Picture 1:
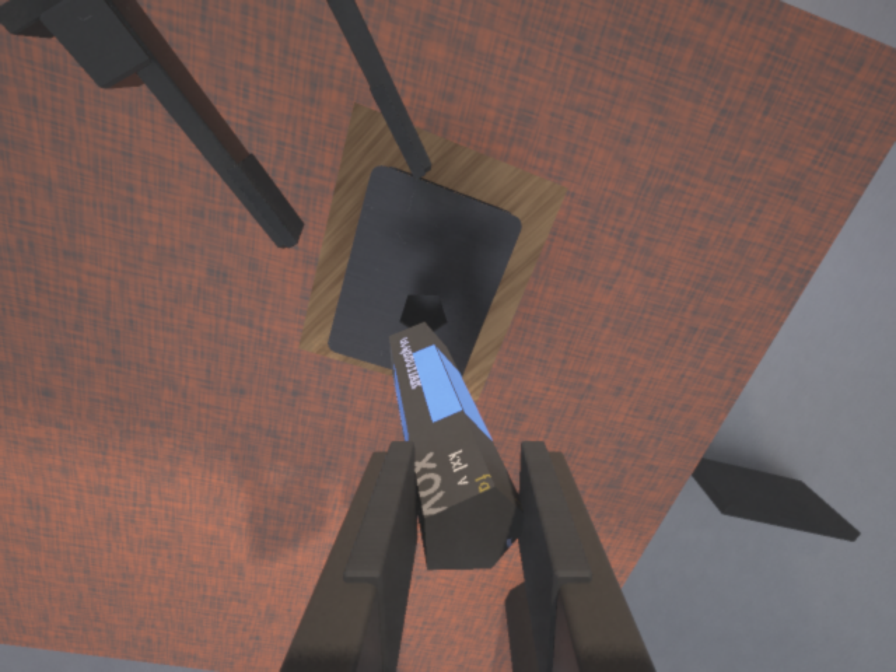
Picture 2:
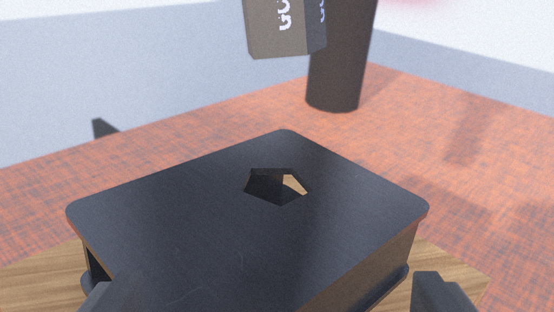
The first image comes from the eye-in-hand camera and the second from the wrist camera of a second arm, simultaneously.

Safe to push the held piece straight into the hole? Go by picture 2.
No. Swing the held piece's back end 10.9° right and 7.1° closer to the camera, pivoting on its tip. Twist it 19.9° clockwise, as seen from its back end. Move the held piece 0.8 mm right and 0.9 mm farther from the camera. Then push it straight in.
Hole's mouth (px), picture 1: (423, 314)
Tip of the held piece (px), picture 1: (416, 350)
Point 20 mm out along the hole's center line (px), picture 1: (420, 329)
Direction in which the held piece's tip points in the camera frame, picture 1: [-0.25, -0.39, 0.88]
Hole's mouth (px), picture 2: (275, 184)
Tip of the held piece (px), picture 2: (285, 51)
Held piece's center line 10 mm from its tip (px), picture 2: (281, 13)
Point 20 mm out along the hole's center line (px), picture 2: (280, 129)
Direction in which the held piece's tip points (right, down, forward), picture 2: [0.10, 0.92, 0.38]
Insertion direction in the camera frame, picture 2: [-0.08, 0.86, 0.50]
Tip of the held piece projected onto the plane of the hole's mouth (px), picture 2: (273, 185)
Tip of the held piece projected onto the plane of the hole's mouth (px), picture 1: (424, 312)
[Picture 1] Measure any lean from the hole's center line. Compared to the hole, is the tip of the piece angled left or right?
Left.
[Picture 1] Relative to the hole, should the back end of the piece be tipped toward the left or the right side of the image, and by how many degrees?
Toward the left side, 13.0 degrees
